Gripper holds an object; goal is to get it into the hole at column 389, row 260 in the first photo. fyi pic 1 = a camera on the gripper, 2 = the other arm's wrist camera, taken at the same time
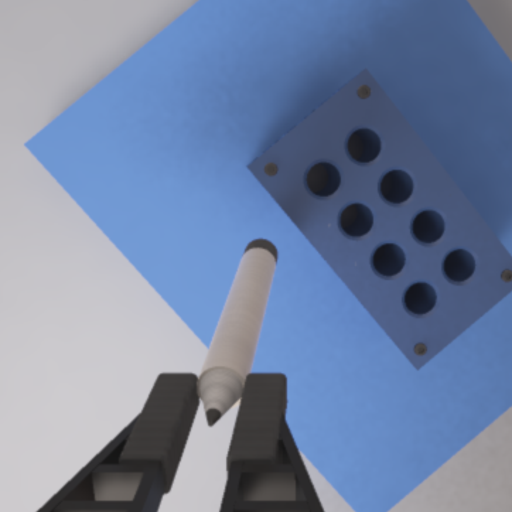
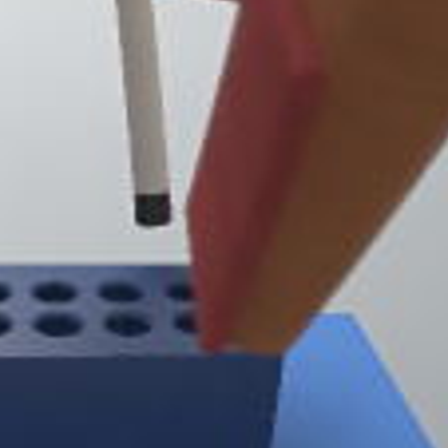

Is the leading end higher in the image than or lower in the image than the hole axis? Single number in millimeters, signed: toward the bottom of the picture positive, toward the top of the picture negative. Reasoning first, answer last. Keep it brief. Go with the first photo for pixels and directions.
Leading end at [261, 253], hole at [389, 260]
Gap along the axis ≈ 5.7 mm
Pushed straight in, it lands at [261, 251]
Its miss has a component of 11.1 px toward the top of the picture
Scale that way ≈ 2.98 px/mm
Offset = 11.1 / 2.98 = 3.7 mm
So: -3.7
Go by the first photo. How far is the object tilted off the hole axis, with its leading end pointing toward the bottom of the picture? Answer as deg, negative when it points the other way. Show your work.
Leading end at [261, 253]
50 mm back along its center line: [241, 320]
If it were straight, that would be at [267, 277]
The difference has a component of 44.5 px toward the bottom of the picture
At about 3.84 px/mm, that's 44.5 / 3.84 = 11.6 mm
Its rear end leans asin(11.6 / 50) = 13° that way, so its leading end points toward the top of the picture
So: -13
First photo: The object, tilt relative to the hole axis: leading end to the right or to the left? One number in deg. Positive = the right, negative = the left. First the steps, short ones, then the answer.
Leading end at [261, 253]
50 mm back along its center line: [241, 320]
If it were straight, that would be at [267, 277]
The difference has a component of 26.1 px to the left
At about 3.93 px/mm, that's 26.1 / 3.93 = 6.6 mm
Its rear end leans asin(6.6 / 50) = 8° that way, so its leading end points to the right
So: +8
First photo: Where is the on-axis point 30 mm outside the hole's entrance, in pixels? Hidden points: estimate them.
[409, 273]
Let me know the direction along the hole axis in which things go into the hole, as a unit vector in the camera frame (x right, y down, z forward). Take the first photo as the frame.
[-0.14, -0.13, 0.98]
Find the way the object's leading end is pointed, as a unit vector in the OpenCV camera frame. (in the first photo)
[0.00, -0.36, 0.93]
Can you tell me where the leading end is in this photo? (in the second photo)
[154, 224]
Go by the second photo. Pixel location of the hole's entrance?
[54, 291]
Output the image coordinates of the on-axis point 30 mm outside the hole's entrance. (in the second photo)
[57, 185]
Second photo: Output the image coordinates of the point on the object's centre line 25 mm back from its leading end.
[147, 138]
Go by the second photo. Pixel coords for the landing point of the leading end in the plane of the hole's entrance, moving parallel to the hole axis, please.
[153, 242]
